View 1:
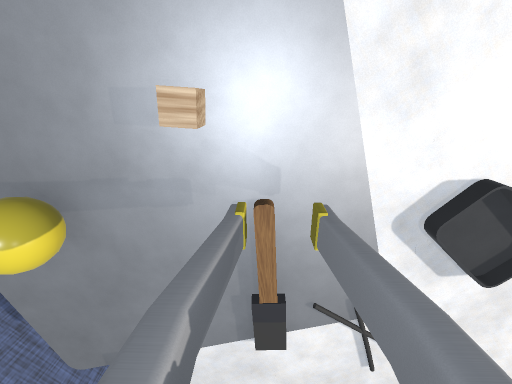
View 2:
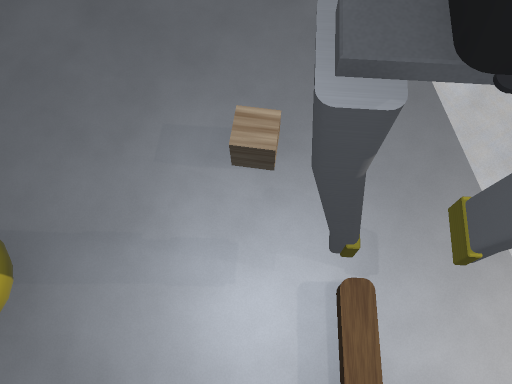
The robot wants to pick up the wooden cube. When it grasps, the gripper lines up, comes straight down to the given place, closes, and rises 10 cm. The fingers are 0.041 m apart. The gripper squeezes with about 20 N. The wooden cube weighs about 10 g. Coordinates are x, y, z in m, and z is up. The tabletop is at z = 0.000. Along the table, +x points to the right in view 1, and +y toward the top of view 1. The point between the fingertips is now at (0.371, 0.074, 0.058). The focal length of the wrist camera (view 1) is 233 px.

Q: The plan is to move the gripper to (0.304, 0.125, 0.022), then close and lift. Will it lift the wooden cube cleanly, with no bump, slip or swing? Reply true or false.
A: true

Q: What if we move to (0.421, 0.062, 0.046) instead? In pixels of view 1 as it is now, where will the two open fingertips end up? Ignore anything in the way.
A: (319, 228) and (379, 229)

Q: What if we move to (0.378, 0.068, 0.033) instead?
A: (257, 210) and (312, 211)

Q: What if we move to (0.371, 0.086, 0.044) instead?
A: (247, 193) and (309, 194)

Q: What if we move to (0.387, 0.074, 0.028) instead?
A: (269, 200) and (324, 201)

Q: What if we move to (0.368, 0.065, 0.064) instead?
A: (241, 237) and (306, 238)

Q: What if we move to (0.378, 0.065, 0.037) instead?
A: (257, 216) and (313, 217)

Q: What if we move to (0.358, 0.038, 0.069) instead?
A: (226, 276) and (289, 277)

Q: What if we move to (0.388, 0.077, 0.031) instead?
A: (271, 198) and (327, 199)
